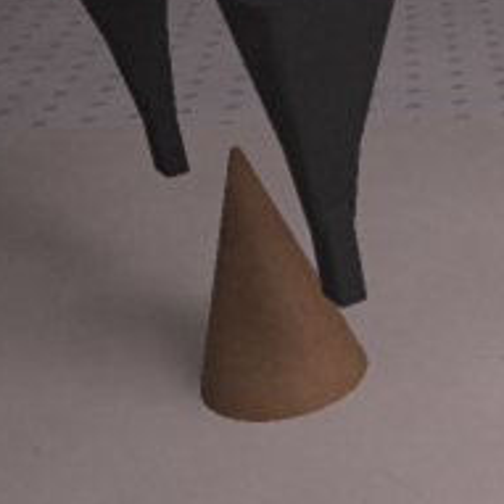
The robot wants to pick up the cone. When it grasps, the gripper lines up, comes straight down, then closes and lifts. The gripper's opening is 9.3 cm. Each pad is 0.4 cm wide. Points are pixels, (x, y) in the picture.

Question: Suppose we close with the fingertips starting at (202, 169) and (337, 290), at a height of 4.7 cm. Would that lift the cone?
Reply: Yes
